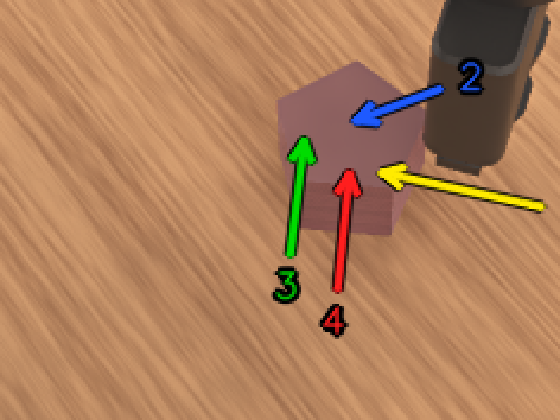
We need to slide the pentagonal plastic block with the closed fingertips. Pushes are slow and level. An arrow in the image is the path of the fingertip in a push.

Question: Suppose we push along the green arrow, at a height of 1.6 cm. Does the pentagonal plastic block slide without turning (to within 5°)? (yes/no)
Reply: no
